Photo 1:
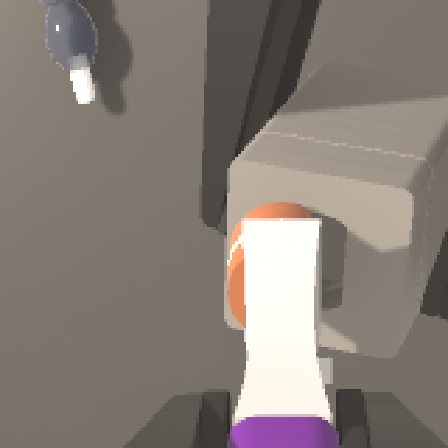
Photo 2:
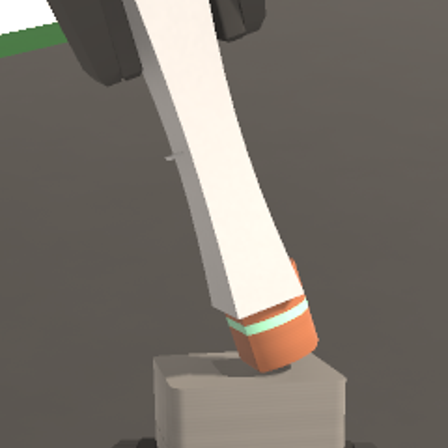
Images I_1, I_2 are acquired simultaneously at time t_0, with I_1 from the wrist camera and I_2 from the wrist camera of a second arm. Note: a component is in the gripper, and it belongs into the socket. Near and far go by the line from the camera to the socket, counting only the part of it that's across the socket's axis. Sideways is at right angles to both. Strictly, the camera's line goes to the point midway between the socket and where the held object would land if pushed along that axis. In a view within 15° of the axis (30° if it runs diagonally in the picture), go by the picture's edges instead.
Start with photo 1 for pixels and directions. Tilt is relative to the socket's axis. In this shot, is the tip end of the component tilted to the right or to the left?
It's tilted to the left.
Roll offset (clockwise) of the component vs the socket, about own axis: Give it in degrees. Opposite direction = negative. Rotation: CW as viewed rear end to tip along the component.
-3
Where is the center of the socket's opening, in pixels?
x=314, y=261
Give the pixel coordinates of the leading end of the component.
x=281, y=247
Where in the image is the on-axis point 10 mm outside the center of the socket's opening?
x=286, y=302
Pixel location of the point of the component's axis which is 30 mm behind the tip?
x=282, y=395
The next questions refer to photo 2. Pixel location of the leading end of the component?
x=274, y=357
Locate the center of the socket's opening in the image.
x=244, y=367
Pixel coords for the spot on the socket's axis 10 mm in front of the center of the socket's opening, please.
x=243, y=283
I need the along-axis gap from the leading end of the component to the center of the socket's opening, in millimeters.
1 mm
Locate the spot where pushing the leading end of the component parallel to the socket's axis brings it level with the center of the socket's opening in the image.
x=274, y=368
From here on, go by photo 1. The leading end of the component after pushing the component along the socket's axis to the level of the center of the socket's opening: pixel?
x=285, y=242
